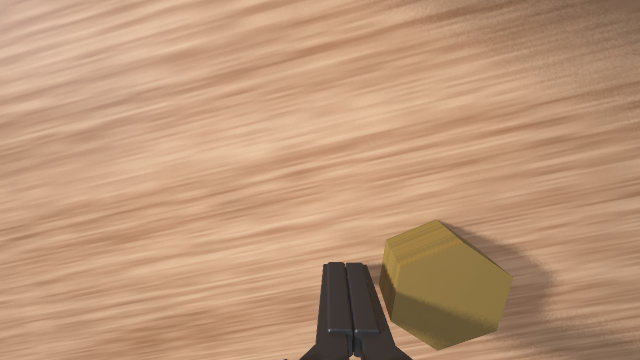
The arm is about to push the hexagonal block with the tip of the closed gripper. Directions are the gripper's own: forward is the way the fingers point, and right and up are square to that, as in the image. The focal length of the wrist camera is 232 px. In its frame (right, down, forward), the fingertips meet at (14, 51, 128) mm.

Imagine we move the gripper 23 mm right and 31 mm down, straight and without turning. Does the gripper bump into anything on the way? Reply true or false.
true

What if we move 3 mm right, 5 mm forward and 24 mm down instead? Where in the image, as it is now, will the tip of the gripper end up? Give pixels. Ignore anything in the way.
(348, 303)

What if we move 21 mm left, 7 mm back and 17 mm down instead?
(306, 307)

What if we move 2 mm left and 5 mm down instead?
(341, 279)
